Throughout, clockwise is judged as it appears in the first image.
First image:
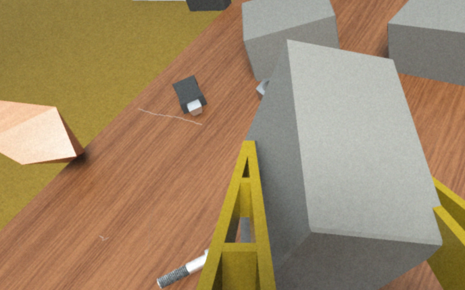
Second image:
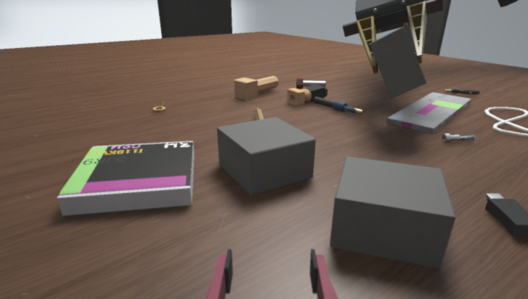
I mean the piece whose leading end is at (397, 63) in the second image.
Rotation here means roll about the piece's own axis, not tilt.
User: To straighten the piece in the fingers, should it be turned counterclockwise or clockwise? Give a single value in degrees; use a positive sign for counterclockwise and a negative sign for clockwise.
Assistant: 13

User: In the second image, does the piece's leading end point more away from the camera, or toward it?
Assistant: Toward
